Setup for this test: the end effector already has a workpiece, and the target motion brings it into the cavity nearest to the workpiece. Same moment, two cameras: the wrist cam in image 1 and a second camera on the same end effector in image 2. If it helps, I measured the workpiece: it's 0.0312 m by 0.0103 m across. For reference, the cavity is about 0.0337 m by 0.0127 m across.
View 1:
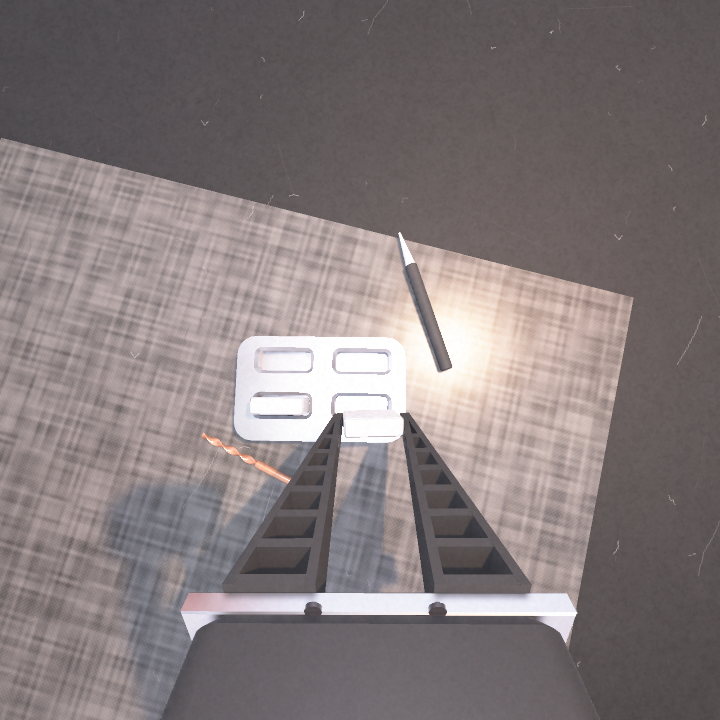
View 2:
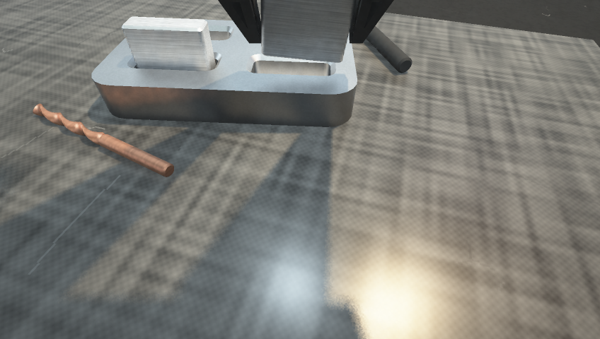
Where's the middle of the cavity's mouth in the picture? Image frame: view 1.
x=361, y=406

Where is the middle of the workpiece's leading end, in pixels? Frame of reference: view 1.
x=369, y=418

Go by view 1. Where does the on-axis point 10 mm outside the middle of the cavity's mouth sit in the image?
x=361, y=407

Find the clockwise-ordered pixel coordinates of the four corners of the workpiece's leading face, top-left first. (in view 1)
x=344, y=411, x=393, y=410, x=393, y=424, x=344, y=426

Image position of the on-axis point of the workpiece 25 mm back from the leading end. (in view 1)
x=374, y=427

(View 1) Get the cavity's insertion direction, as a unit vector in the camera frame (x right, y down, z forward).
[0.00, 0.11, 0.99]

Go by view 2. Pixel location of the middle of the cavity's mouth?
x=291, y=64

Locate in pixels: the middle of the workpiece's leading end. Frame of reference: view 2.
x=302, y=52

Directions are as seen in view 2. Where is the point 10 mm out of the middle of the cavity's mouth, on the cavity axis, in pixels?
x=291, y=41

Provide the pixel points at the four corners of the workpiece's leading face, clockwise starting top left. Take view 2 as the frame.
x=265, y=42, x=338, y=50, x=339, y=63, x=263, y=55

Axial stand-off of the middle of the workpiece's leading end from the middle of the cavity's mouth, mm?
8.6 mm

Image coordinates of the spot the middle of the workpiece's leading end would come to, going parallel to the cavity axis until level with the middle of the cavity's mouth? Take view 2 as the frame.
x=301, y=72

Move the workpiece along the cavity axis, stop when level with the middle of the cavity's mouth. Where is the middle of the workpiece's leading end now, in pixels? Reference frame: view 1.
x=368, y=417

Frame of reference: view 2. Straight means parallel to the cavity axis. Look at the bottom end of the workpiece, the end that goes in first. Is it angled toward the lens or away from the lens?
away

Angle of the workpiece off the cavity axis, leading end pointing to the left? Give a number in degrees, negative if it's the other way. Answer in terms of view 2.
4

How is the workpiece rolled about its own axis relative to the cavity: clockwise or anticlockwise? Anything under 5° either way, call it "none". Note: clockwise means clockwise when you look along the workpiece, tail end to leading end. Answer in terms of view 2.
none

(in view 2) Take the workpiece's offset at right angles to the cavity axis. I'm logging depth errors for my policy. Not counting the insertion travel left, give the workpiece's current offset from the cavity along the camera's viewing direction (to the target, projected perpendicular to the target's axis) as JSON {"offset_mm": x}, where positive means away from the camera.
{"offset_mm": -6.8}

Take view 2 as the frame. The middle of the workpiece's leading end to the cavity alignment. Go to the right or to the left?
Left

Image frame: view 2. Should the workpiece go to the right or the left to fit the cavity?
It should go to the left.
